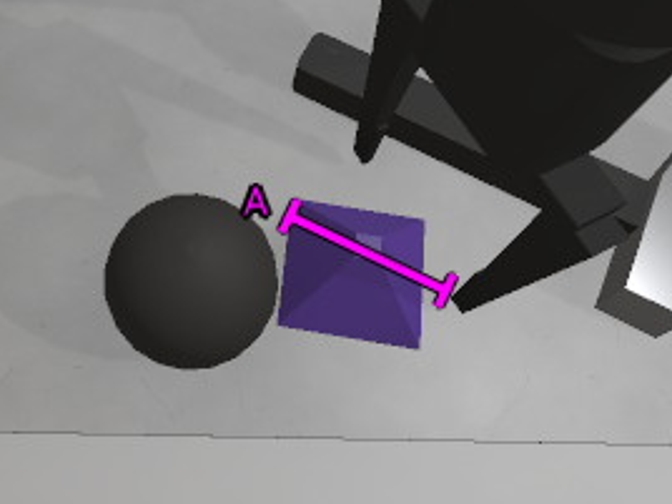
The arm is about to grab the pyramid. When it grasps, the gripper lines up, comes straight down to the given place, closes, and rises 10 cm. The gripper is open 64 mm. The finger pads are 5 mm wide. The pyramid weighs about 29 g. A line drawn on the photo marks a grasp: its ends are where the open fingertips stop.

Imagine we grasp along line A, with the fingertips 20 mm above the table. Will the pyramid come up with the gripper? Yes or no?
No
